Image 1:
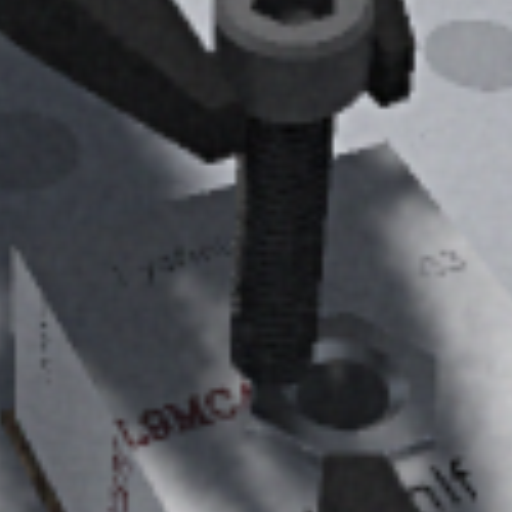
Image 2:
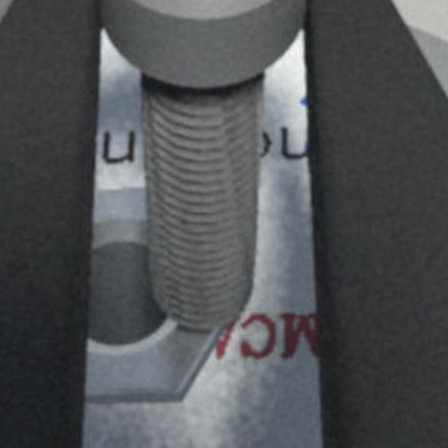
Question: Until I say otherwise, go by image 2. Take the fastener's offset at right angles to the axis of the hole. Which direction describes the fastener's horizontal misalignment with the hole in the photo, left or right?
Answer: Right
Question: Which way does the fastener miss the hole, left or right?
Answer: right
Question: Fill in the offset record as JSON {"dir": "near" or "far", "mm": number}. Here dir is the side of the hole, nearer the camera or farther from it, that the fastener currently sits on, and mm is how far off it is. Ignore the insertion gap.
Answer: {"dir": "near", "mm": 5}
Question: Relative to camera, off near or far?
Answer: Near
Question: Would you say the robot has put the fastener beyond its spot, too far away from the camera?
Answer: No
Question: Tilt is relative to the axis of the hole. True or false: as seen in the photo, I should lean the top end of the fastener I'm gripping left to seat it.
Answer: True
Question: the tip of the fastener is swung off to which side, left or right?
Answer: left
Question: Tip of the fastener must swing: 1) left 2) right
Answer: 2
